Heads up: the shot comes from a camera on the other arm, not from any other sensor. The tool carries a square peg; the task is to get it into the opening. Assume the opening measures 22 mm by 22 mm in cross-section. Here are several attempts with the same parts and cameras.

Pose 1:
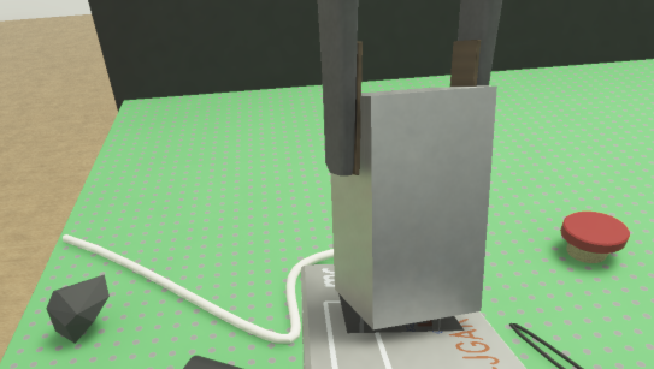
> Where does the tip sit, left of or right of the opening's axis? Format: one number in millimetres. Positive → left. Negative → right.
-1.4
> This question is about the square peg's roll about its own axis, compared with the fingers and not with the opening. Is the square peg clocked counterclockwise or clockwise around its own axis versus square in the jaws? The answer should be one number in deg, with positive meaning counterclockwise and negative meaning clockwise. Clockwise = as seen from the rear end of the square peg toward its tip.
-12
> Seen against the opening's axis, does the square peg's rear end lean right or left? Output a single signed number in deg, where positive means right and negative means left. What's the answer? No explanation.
-2
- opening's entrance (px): [395, 308]
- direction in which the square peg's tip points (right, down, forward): [0.07, 0.93, 0.36]
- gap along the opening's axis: 3.3 mm

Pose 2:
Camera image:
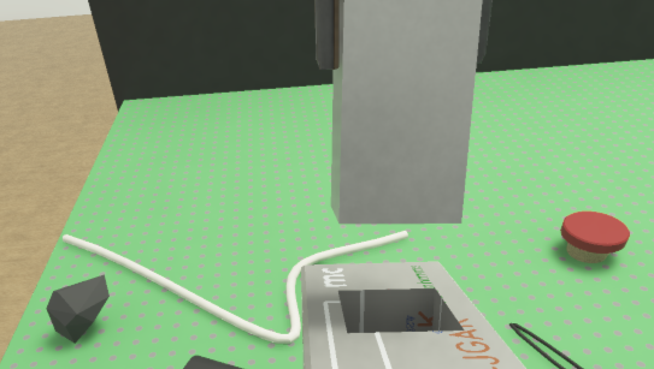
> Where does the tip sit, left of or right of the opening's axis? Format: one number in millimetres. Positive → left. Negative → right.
1.9
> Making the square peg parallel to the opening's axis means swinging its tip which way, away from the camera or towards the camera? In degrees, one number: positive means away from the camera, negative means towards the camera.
4
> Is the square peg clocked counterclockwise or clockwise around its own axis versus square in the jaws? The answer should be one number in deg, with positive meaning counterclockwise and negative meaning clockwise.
0
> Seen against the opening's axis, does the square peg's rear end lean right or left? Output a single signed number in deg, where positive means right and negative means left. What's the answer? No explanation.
1
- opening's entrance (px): [395, 308]
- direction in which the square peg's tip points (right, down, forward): [0.01, 0.96, 0.30]
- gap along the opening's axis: 20.1 mm

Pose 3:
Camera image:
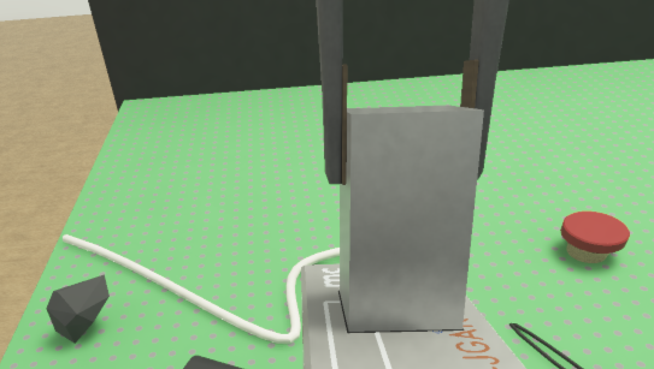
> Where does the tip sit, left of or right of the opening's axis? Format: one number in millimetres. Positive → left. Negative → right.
0.0
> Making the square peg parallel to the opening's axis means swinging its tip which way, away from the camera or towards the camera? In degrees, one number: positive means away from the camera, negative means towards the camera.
0
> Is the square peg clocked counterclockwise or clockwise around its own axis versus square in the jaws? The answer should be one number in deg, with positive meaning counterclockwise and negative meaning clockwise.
0
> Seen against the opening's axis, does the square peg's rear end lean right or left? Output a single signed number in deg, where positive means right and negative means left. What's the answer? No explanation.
0
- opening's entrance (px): [395, 308]
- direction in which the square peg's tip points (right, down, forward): [0.03, 0.93, 0.36]
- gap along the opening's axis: 0.2 mm

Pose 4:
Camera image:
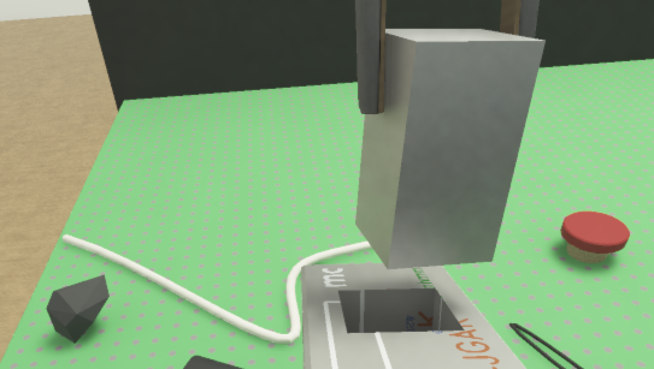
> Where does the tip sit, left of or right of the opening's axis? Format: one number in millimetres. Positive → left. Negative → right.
-4.1
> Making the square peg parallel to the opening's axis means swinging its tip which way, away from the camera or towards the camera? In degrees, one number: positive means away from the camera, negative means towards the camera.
-9
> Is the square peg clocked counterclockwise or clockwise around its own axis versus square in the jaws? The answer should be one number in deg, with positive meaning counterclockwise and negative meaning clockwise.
7
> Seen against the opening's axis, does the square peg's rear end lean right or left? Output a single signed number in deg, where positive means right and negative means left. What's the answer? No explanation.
5
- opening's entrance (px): [395, 308]
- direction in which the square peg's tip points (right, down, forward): [-0.01, 0.86, 0.51]
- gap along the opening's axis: 12.7 mm

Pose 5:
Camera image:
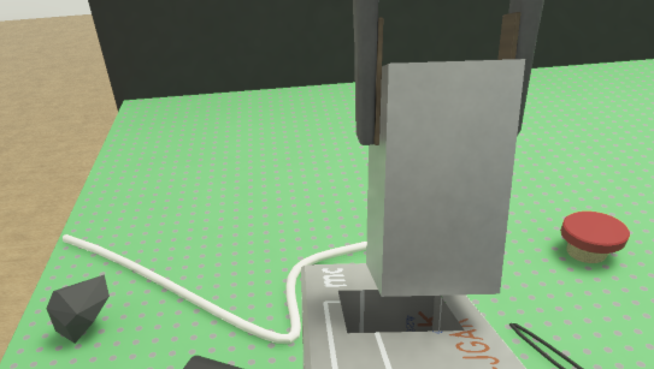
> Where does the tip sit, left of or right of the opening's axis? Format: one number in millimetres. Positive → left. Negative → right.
-5.8
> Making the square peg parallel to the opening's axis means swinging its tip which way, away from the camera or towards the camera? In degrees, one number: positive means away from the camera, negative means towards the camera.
2
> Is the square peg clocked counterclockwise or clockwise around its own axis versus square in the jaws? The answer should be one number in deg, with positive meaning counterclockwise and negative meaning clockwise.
0
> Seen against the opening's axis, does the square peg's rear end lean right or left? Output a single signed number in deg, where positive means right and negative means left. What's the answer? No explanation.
0
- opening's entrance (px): [395, 308]
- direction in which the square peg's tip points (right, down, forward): [0.03, 0.95, 0.32]
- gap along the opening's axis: 7.2 mm
